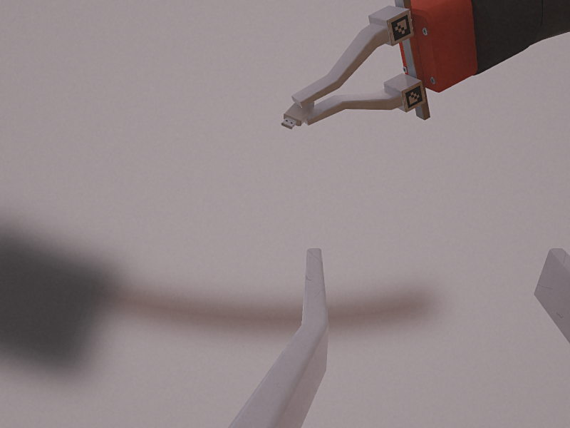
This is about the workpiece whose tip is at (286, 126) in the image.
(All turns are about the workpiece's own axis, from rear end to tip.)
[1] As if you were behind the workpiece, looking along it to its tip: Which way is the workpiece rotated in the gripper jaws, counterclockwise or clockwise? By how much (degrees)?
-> Counterclockwise, 27°
